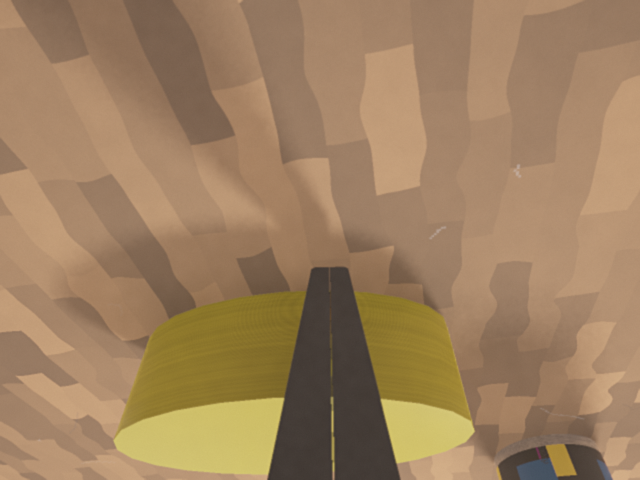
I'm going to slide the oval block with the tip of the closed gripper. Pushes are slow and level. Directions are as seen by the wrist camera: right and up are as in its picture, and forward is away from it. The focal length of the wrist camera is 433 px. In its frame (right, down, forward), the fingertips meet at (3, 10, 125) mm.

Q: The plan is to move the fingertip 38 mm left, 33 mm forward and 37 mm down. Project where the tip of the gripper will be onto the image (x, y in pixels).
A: (225, 366)

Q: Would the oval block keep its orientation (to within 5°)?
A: No

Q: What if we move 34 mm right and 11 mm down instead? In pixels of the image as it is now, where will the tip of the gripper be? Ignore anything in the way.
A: (447, 313)
